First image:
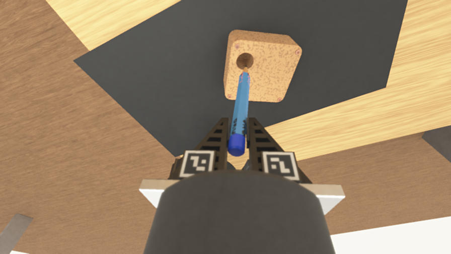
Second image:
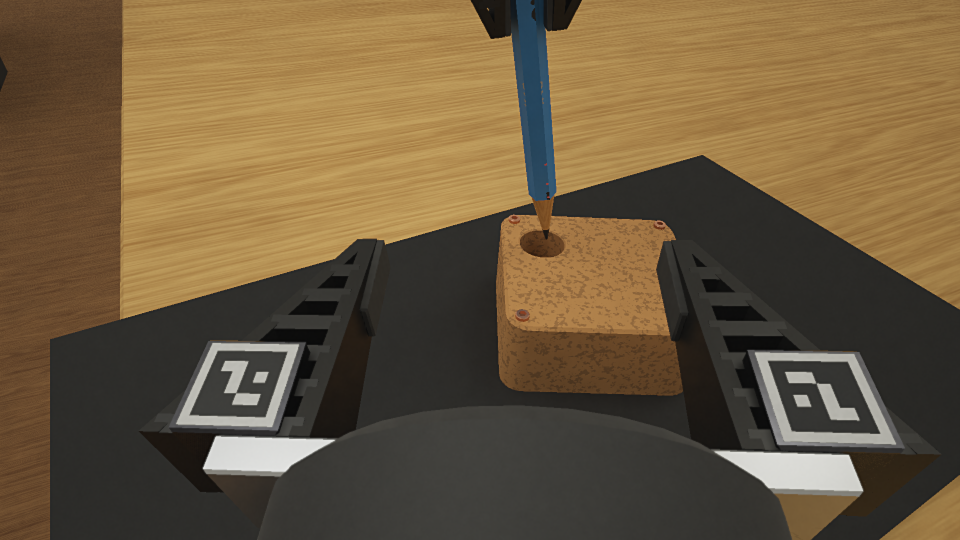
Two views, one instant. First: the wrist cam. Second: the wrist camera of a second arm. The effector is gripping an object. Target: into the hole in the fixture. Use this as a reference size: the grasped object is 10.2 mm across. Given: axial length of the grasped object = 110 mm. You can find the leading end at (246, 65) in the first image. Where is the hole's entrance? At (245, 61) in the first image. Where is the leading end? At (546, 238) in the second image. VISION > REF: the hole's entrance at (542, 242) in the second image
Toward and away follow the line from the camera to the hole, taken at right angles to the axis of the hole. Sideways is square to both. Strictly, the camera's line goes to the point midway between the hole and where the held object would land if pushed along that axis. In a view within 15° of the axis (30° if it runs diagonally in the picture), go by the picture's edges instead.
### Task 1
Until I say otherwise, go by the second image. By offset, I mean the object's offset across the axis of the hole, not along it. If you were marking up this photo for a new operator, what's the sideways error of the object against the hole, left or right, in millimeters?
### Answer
Right, 1.4 mm
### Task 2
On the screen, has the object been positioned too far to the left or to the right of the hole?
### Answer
It has been positioned too far to the right.
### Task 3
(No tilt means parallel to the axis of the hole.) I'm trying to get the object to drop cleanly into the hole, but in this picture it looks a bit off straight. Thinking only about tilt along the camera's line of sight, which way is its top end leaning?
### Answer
Toward the camera
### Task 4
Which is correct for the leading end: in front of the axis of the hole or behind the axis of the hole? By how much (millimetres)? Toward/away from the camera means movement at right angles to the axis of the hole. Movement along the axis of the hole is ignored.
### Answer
2.2 mm in front
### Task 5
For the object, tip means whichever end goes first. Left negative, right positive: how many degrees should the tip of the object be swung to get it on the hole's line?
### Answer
-11°
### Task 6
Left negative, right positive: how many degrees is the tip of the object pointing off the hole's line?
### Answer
11°
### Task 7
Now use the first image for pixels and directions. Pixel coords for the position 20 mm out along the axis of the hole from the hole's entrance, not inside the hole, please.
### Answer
(248, 70)
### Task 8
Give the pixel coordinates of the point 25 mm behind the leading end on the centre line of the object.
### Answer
(244, 78)
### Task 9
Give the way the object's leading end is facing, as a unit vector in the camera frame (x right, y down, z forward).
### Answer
[0.14, -0.70, 0.70]
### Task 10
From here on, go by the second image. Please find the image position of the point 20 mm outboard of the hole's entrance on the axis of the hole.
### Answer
(548, 200)
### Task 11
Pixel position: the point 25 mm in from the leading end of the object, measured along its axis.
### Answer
(541, 185)
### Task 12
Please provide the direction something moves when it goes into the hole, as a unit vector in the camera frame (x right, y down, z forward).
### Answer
[-0.05, 0.76, 0.64]
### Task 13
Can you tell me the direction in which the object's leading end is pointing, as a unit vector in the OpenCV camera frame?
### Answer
[0.15, 0.73, 0.67]
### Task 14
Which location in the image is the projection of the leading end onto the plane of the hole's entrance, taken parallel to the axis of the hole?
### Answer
(545, 246)
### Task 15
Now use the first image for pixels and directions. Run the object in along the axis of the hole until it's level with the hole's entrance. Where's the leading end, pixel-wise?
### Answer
(245, 64)
